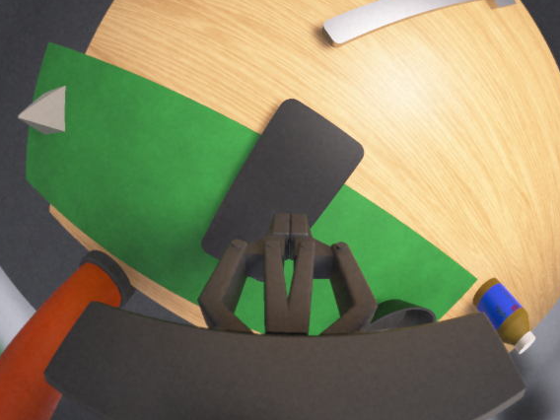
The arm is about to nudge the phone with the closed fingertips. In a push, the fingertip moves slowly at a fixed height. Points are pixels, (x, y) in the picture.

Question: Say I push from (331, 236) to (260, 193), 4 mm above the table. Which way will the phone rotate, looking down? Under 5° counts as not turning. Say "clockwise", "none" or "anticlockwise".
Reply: none
